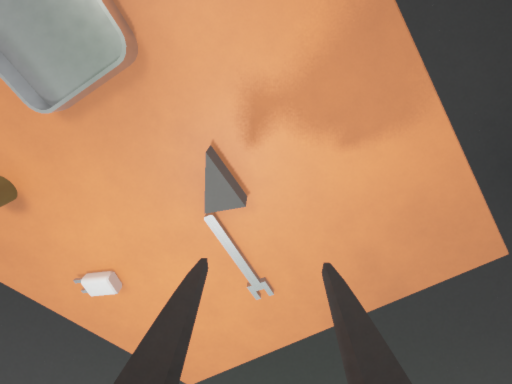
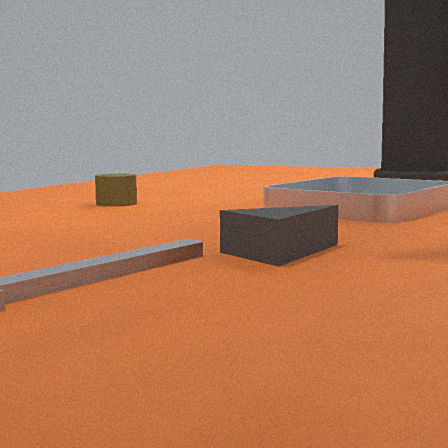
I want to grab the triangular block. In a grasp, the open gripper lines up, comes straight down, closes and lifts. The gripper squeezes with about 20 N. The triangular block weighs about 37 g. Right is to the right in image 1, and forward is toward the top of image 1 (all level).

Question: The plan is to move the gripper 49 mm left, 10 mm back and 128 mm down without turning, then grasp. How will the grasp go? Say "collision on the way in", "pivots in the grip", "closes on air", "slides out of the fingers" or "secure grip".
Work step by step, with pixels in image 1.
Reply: Open fingertips: (190, 184) and (253, 186)
Their height above the table: 8 mm
Way in: clear.
The fingers overlap it by 16 mm from their tips.
Width at the pads: 36 mm
Once gripped, the pads press on it about 20° from head-on.
Weight: about 37 g
Center of mass: (220, 187), 2 mm horizontally from the middle of where it's gripped
The pads can hold that.
Answer: secure grip

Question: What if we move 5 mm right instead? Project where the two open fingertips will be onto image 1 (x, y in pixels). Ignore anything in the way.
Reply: (216, 263) and (331, 267)

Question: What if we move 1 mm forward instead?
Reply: (207, 262) and (322, 266)

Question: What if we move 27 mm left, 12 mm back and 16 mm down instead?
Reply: (177, 257) and (277, 261)

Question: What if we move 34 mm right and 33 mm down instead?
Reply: (262, 231) and (359, 234)

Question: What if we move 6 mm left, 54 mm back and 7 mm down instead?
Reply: (209, 307) and (303, 311)

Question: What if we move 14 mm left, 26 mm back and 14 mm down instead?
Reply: (196, 274) and (294, 278)

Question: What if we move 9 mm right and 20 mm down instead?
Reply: (226, 242) and (329, 246)

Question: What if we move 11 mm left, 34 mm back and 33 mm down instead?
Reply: (207, 263) and (294, 266)
